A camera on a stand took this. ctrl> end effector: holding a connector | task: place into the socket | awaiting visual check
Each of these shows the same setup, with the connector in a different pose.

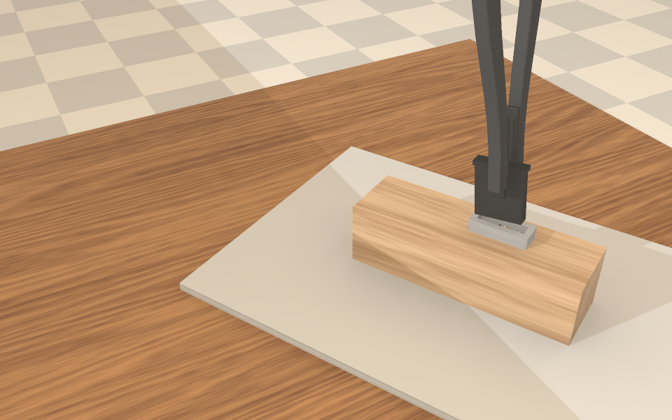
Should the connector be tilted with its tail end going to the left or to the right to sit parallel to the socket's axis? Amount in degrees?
right, 6 deg
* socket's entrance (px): (502, 222)

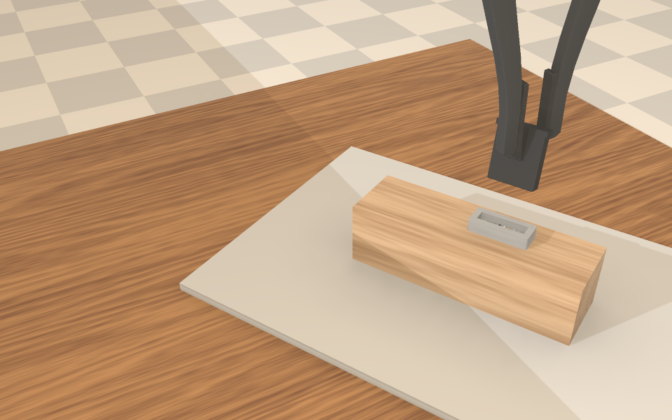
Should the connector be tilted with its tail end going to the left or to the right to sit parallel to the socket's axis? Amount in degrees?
left, 3 deg
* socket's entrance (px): (502, 222)

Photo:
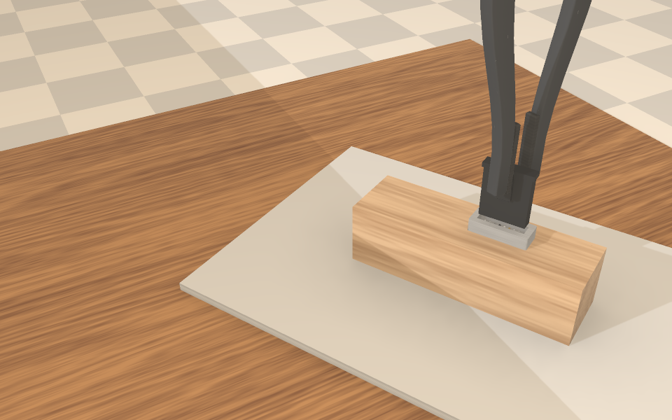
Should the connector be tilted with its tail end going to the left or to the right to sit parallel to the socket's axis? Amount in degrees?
0 deg
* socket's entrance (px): (502, 222)

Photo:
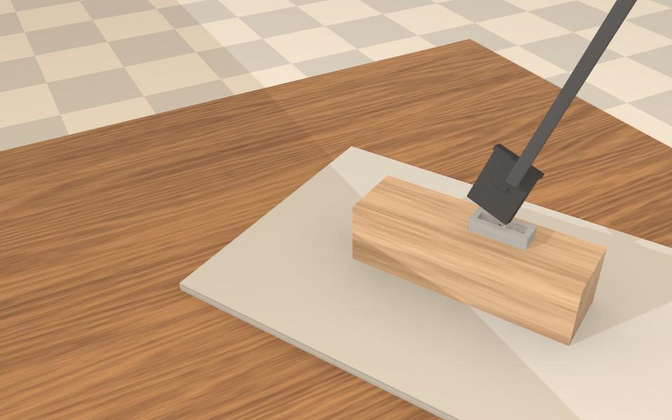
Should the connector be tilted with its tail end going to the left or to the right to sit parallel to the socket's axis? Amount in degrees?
left, 22 deg
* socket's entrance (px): (502, 222)

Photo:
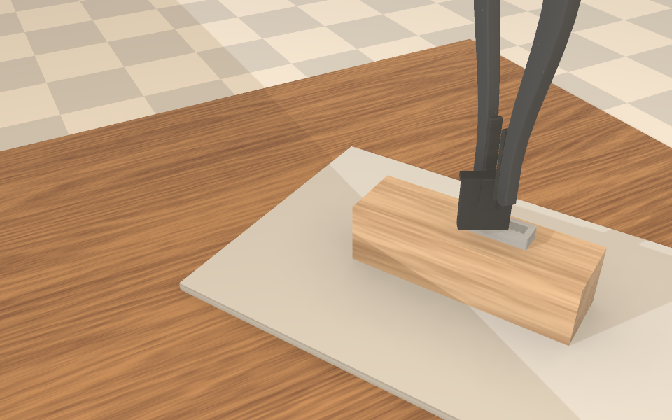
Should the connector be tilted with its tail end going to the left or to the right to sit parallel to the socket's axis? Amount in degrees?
0 deg
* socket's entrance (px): (502, 222)

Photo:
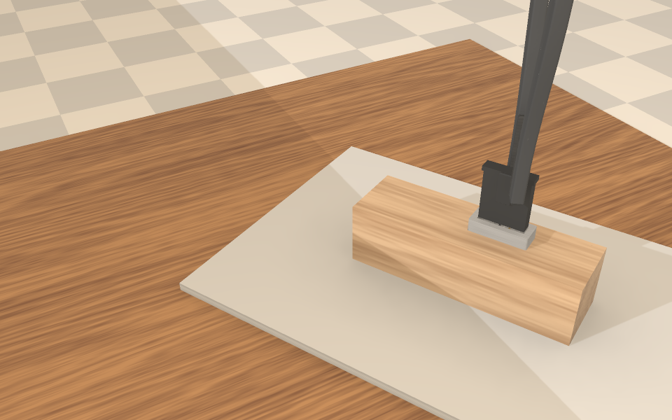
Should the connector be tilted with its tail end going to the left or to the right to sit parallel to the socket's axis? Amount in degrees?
0 deg
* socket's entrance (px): (502, 222)

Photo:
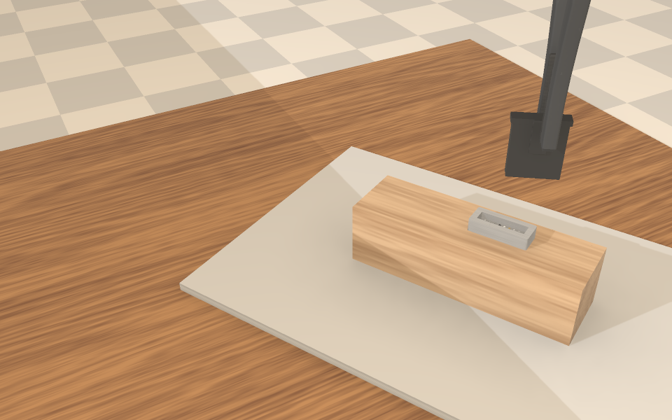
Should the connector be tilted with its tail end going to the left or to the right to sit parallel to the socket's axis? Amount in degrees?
0 deg
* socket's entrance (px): (502, 222)

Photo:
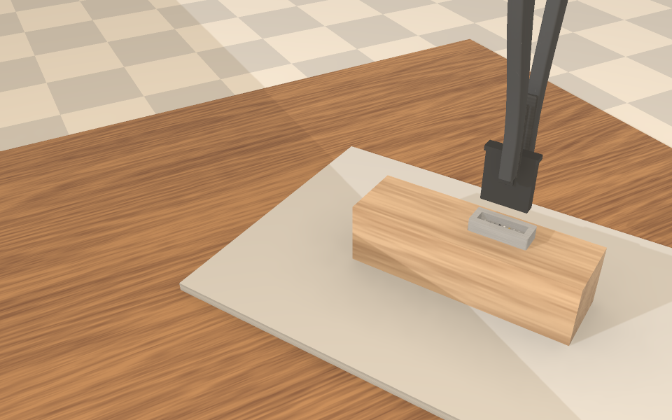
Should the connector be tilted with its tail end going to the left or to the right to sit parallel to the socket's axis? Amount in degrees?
0 deg
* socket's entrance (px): (502, 222)
